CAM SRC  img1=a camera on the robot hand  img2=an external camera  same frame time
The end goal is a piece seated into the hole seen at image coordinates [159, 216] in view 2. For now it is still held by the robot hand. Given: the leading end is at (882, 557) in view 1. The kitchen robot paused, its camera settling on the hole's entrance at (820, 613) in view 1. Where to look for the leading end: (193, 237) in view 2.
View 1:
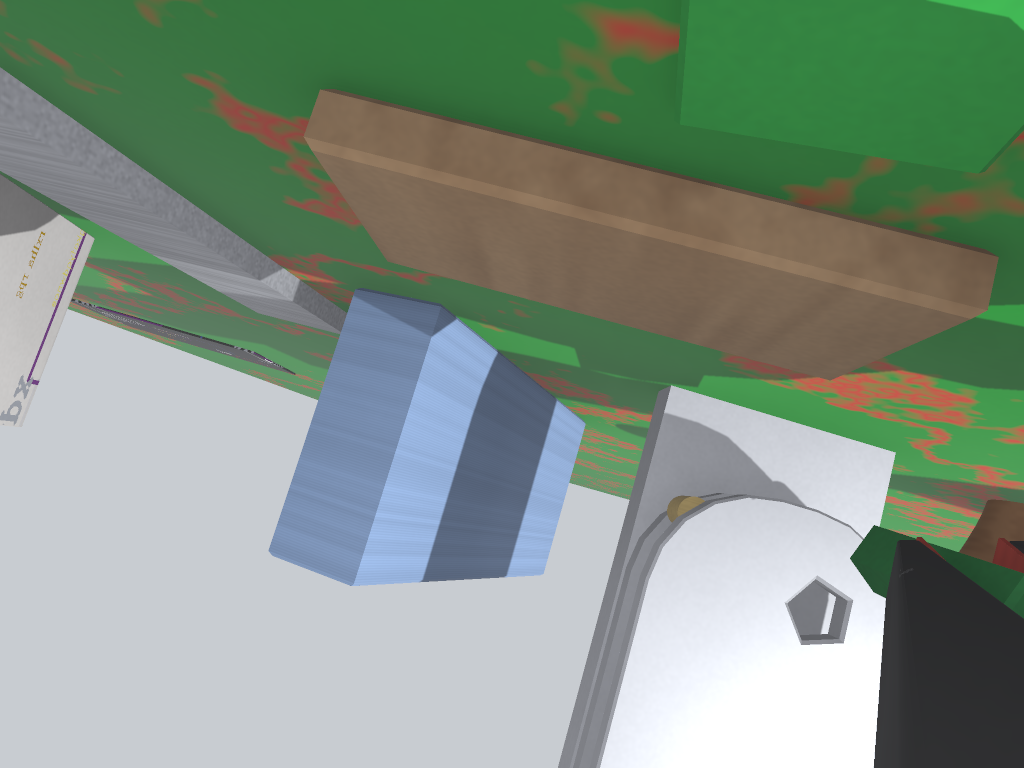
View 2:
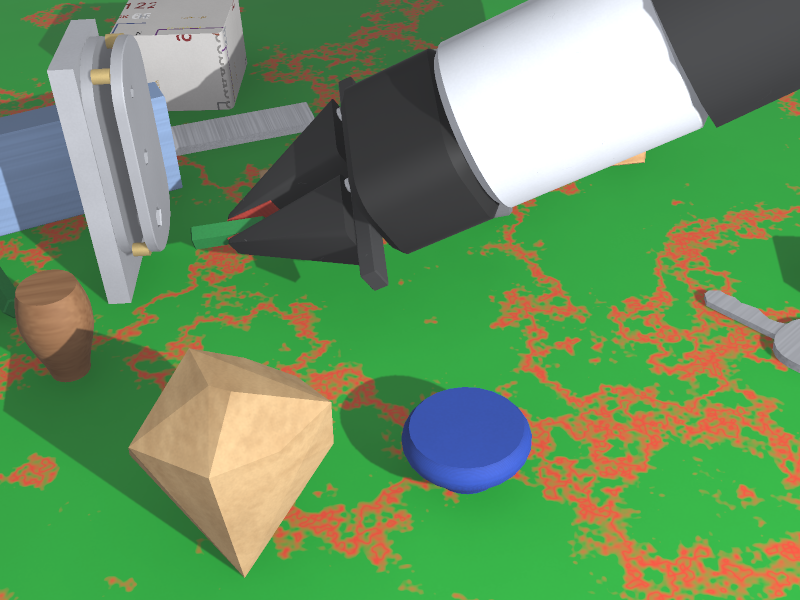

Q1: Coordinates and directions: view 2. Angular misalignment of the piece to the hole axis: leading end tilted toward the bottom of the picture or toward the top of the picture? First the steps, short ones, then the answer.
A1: Leading end at (193, 237)
10 mm back along its center line: (219, 233)
If it were straight, that would be at (220, 235)
The difference has a component of 2.4 px toward the top of the picture
At about 2.7 px/mm, that's 2.4 / 2.7 = 0.9 mm
Its rear end leans asin(0.9 / 10) = 5° that way, so its leading end points toward the bottom of the picture
Final answer: Down
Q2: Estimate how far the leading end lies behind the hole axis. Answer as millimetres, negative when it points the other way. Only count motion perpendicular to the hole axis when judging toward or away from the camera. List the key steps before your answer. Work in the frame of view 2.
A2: View 2: leading end at (193, 237), hole at (159, 216)
View 1: leading end at (882, 557), hole at (820, 613)
Let g be the gap along the axis, d the offset away from view 2's camera, and s the offset downward in view 2
s ≈ 8.4 mm
In view 2 it looks 11.8 mm out along the axis: 0.98 g + 0.2 d = 11.8
In view 1 it looks 5.0 mm out along the axis: 0.45 g - 0.78 d + 0.43 s = 5.0
Solving: g = 11.1 mm, d = 4.6 mm
Final answer: 4.6
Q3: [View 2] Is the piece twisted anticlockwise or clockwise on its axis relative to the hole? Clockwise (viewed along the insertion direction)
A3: Anticlockwise
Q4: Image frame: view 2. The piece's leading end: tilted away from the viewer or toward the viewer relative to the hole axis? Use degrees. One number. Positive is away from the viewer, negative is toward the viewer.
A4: 3
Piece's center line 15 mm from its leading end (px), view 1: (955, 587)
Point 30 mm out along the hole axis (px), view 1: (958, 667)
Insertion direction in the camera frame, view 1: [-0.05, 0.12, 0.99]
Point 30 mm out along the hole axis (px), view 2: (240, 211)
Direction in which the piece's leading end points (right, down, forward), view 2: [-0.99, 0.15, 0.06]
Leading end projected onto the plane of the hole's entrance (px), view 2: (163, 239)
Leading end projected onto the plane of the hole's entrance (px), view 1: (839, 549)
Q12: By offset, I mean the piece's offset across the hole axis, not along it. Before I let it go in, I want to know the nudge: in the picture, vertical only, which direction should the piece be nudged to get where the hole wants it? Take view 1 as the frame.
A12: Down
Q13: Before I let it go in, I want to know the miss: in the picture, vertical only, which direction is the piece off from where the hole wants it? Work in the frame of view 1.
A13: Up
